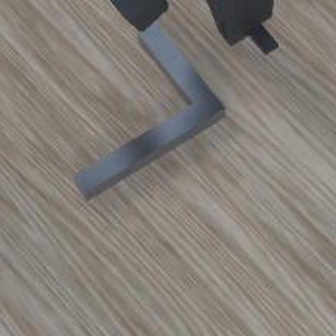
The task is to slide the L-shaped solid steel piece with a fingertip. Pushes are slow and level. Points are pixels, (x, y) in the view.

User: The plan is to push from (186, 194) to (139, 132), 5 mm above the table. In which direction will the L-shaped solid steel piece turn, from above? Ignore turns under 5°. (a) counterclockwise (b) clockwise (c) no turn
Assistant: b
